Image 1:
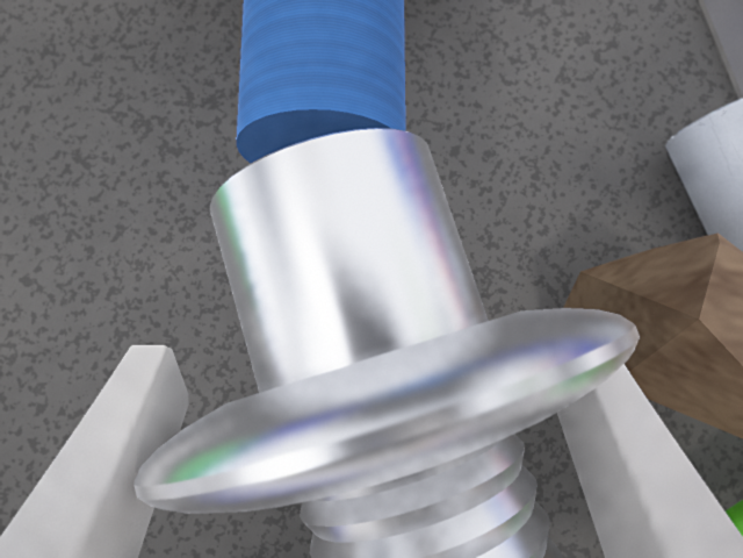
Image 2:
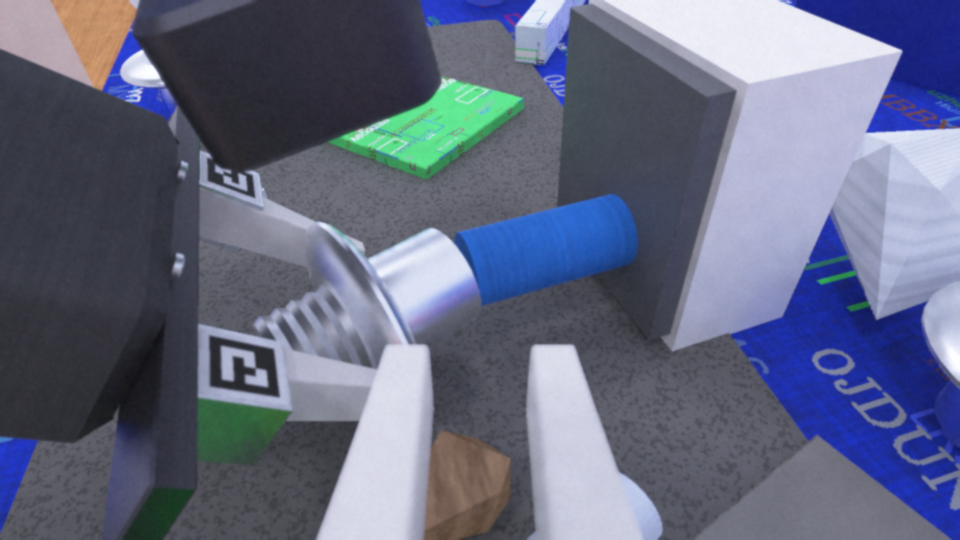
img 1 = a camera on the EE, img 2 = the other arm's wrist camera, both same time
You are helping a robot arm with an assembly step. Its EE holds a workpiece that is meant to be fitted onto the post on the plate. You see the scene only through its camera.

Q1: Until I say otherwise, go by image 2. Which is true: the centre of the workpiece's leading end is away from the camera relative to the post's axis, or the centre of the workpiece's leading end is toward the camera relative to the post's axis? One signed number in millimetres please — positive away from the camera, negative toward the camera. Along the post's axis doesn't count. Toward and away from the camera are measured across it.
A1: 0.0
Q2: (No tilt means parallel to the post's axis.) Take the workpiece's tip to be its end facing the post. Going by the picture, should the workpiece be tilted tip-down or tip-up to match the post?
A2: tip-down
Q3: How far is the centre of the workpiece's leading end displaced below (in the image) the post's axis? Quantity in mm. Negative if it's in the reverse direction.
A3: 0.1
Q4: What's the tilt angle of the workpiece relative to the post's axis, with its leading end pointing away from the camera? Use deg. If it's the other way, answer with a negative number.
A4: 12
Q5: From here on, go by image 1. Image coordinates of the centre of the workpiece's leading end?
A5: (322, 185)
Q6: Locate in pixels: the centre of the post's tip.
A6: (322, 152)
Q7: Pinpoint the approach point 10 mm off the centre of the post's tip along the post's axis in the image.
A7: (321, 226)
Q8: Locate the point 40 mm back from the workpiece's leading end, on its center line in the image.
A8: (419, 501)
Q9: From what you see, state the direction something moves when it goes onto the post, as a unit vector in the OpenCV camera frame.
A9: [0.00, -0.98, 0.18]
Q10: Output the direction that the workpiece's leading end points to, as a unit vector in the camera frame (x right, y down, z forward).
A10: [-0.30, -0.94, 0.15]
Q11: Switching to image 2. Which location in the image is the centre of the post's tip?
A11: (466, 270)
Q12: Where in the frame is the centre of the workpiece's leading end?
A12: (451, 274)
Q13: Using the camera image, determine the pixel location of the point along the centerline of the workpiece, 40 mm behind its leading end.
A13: (319, 346)
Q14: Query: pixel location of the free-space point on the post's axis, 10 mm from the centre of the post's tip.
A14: (432, 279)
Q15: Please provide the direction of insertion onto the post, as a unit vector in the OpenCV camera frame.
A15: [0.94, -0.25, 0.23]
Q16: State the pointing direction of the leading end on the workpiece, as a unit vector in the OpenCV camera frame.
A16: [0.79, -0.44, 0.41]
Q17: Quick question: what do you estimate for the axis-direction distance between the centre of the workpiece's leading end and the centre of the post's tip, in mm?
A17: 4.5 mm
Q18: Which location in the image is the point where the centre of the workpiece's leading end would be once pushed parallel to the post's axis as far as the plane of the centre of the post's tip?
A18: (466, 270)
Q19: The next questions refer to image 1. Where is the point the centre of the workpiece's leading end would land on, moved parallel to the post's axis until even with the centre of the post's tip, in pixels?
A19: (323, 152)
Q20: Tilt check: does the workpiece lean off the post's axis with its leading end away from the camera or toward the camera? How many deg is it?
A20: 0°
